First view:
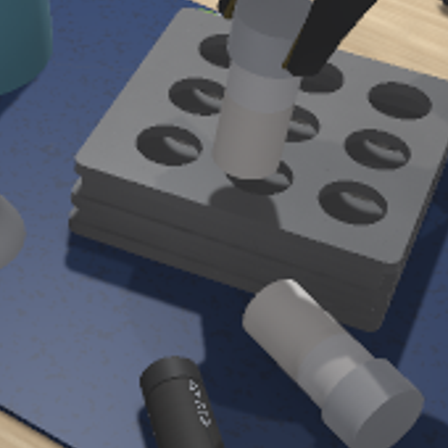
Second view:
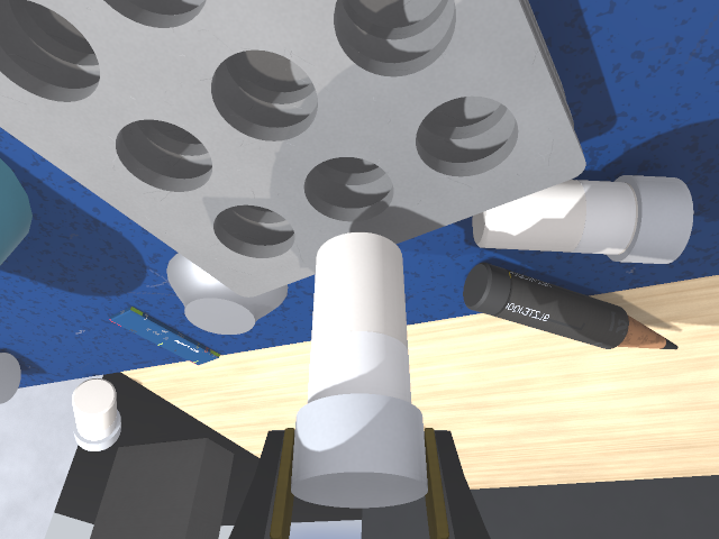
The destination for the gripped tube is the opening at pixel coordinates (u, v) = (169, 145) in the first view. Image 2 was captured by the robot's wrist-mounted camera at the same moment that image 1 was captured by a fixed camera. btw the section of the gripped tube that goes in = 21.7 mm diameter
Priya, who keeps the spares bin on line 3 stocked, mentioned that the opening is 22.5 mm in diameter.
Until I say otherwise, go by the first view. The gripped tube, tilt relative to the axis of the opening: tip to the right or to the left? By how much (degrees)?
Left, 1 degree
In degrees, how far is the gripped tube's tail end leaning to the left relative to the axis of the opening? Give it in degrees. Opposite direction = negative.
-1
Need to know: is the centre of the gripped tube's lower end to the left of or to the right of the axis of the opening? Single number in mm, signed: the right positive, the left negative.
25.2
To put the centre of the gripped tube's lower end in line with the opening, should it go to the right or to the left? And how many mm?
Left, 25.2 mm
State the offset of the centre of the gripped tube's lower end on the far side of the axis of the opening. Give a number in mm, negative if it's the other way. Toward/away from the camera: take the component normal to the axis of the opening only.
-17.1
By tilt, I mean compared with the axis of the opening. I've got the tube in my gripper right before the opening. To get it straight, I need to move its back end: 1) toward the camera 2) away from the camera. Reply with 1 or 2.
2
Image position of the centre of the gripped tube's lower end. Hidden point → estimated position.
[245, 159]
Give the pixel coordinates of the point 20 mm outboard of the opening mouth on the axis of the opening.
[176, 96]
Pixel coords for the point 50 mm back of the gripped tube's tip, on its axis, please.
[275, 31]
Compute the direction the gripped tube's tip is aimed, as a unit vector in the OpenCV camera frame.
[-0.06, 0.71, 0.70]
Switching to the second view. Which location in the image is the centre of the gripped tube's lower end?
[359, 256]
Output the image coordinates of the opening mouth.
[254, 233]
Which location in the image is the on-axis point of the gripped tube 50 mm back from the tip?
[359, 456]
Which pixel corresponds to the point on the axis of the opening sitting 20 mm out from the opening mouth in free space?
[241, 292]
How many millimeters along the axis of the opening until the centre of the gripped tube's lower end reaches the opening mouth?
12.1 mm
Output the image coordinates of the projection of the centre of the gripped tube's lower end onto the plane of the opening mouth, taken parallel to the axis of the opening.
[361, 221]
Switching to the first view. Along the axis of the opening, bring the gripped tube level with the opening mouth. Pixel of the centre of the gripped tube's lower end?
[239, 188]
